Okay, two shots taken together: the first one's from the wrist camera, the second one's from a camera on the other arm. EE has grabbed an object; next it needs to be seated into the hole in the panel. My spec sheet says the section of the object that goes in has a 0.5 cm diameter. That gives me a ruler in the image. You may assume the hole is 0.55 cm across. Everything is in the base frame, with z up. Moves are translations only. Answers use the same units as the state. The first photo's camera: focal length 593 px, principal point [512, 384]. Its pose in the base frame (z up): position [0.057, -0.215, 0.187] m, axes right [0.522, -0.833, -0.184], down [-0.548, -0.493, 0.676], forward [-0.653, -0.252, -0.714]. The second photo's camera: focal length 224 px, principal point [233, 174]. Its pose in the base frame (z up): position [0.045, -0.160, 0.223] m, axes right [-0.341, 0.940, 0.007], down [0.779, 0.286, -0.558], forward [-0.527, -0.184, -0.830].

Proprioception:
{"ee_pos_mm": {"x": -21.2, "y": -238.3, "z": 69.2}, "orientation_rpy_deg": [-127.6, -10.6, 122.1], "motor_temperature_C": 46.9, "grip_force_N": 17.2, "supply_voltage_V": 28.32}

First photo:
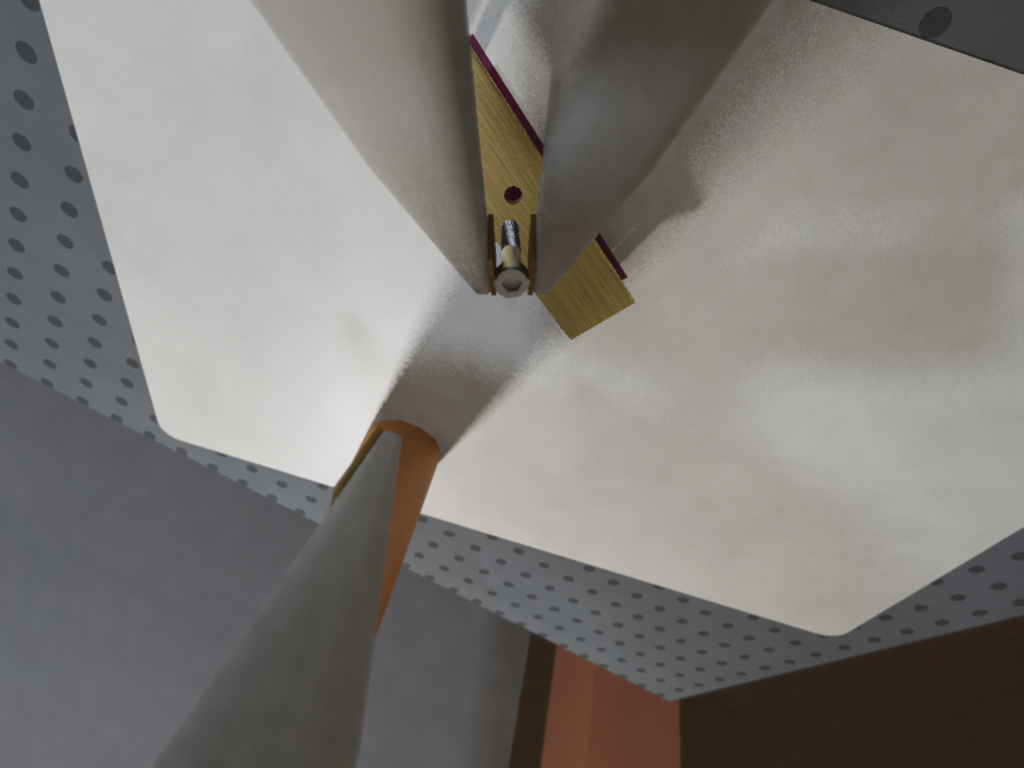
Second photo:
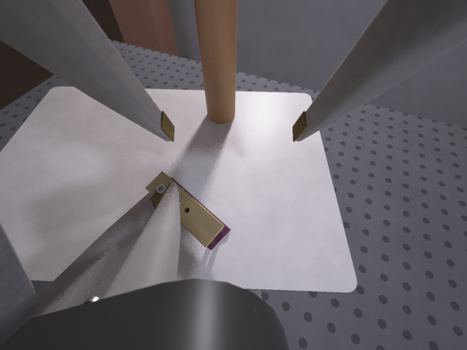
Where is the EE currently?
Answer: {"x": -21.2, "y": -238.3, "z": 69.2}
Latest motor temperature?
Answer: 46.9 C
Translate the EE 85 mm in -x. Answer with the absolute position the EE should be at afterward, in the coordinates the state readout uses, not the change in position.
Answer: {"x": -106.2, "y": -238.3, "z": 69.2}
